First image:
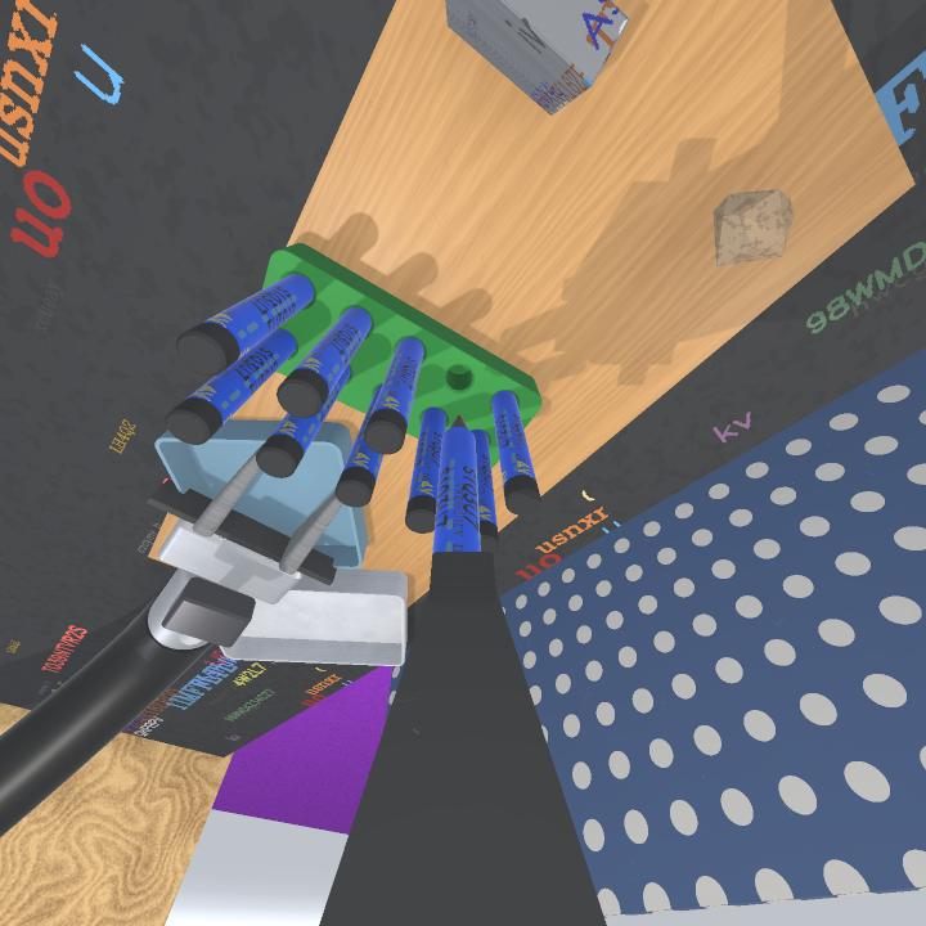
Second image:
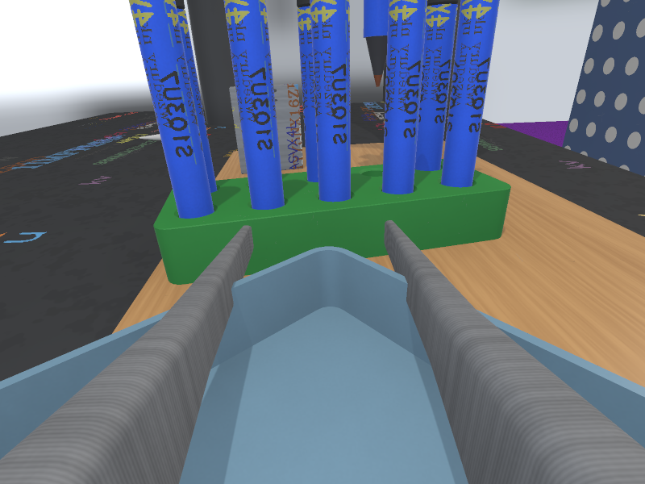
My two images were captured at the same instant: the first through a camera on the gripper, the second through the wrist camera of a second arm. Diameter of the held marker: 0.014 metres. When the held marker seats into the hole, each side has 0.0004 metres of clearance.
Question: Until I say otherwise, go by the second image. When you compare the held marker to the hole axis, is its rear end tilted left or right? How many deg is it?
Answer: 0°
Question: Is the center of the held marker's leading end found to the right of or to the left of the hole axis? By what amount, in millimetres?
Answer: Right, 0.1 mm
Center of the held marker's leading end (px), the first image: (459, 416)
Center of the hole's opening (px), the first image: (459, 378)
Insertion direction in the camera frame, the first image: [0.00, -0.59, 0.81]
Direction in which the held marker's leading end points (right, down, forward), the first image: [0.00, -0.59, 0.81]
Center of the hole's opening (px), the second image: (375, 171)
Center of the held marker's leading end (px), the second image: (377, 86)
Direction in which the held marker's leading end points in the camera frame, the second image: [0.04, 0.90, 0.44]
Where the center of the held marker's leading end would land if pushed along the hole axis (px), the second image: (375, 171)
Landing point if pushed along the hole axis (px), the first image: (459, 378)
